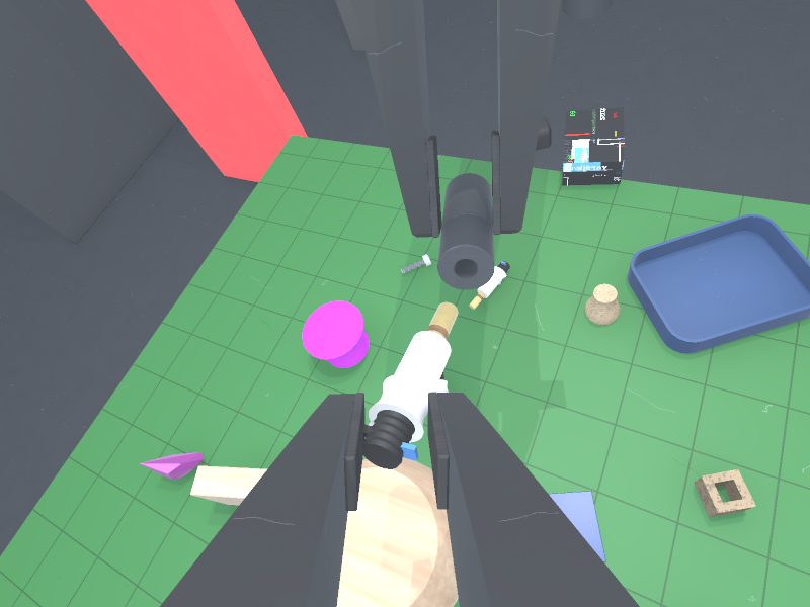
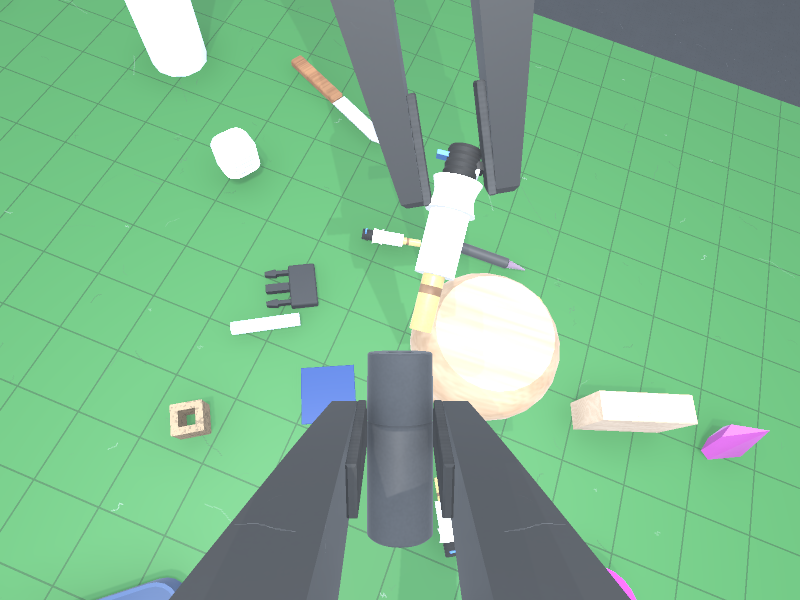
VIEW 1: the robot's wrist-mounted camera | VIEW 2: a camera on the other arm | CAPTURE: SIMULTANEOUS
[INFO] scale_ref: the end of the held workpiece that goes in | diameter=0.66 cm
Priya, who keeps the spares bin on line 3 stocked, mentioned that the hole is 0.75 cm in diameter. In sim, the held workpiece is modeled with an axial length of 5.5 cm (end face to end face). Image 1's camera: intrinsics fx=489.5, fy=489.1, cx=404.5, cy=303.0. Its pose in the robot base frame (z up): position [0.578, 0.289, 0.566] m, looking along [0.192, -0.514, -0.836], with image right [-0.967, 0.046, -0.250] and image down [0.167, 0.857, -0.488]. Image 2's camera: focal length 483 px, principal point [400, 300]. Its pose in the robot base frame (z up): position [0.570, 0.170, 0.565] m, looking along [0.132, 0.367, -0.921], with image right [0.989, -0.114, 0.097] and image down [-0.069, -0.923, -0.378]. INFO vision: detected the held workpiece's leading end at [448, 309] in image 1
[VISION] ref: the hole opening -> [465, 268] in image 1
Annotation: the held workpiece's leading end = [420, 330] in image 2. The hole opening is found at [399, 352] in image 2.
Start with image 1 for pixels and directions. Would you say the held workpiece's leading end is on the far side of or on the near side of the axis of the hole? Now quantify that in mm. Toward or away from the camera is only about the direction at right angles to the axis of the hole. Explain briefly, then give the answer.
Image 1: tip at [448, 309], hole at [465, 268]
Image 2: tip at [420, 330], hole at [399, 352]
Let g be the gap along the axis, d the offset away from image 1's camera, and s the offset to the right in image 1
s ≈ -4.7 mm
In image 1 it looks 13.0 mm out along the axis: 0.6 g + 0.8 d + 0.02 s = 13.0
In image 2 it looks 6.2 mm out along the axis: 1.0 g + 0.06 d + 0.01 s = 6.2
Solving: g = 5.5 mm, d = 12.2 mm
Answer: Far side, 12.2 mm
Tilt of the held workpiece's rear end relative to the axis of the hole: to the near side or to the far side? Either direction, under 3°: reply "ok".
ok
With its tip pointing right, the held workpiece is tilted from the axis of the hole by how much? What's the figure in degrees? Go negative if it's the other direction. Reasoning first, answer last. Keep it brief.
Tip at [448, 309]
50 mm back along its center line: [387, 439]
If it were straight, that would be at [438, 449]
The difference has a component of 51.3 px left
At about 4.15 px/mm, that's 51.3 / 4.15 = 12.4 mm
Its rear end leans asin(12.4 / 50) = 14° that way, so its tip points right
Answer: 14
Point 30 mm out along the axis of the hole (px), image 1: [463, 338]
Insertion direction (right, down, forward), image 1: [0.11, -0.65, 0.75]
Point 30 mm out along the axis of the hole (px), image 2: [399, 240]
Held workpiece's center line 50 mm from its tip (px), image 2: [461, 165]
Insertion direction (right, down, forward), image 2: [0.00, 1.00, -0.05]
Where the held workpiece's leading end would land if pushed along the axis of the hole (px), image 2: [420, 349]
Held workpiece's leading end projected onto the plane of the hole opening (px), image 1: [449, 298]
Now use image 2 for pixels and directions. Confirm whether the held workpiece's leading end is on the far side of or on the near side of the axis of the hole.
Far side
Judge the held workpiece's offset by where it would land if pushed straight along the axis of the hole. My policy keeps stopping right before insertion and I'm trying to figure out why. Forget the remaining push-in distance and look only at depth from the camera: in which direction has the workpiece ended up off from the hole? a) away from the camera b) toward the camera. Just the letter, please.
a
